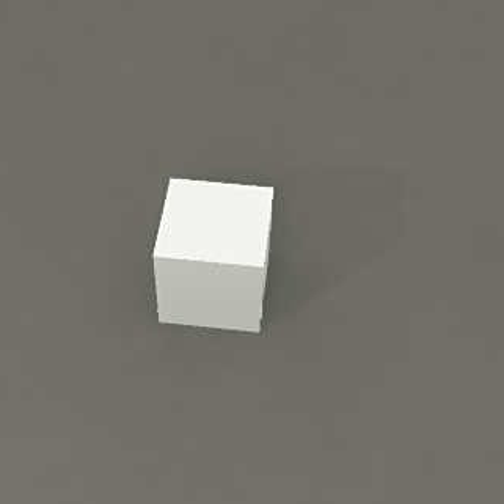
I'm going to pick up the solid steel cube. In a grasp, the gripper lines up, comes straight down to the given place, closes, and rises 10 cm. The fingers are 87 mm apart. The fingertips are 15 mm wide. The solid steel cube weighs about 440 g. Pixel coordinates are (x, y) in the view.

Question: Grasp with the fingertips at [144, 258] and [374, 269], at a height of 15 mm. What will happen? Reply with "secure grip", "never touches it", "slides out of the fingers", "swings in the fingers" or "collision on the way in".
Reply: secure grip
